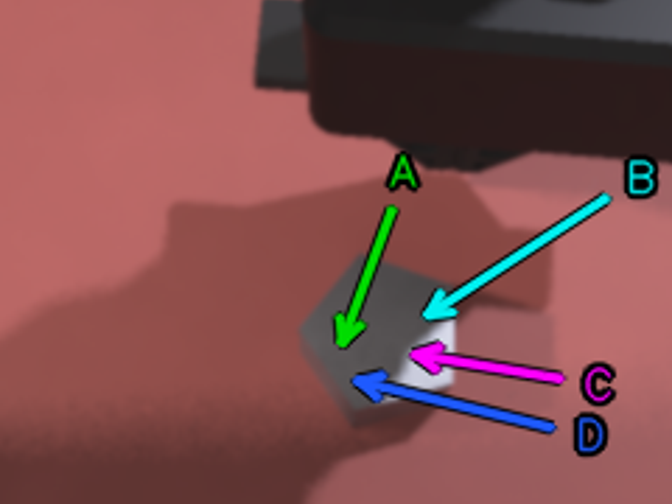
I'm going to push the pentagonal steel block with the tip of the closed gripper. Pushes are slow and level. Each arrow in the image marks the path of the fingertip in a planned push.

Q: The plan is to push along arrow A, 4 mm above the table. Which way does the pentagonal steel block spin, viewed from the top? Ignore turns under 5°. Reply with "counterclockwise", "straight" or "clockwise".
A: counterclockwise
